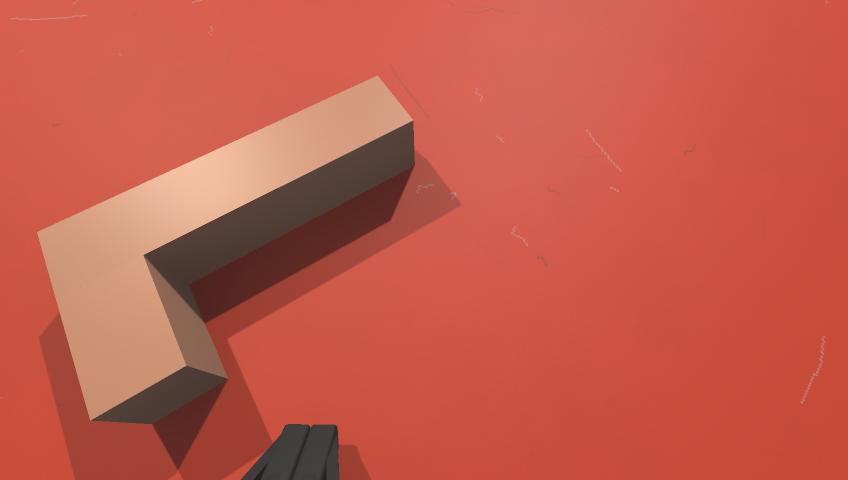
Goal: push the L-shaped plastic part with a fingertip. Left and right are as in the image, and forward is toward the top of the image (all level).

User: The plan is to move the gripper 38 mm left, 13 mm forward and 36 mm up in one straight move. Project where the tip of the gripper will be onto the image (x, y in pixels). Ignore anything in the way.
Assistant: (76, 356)

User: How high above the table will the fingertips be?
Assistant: 40 mm

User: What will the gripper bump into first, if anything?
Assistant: Nothing
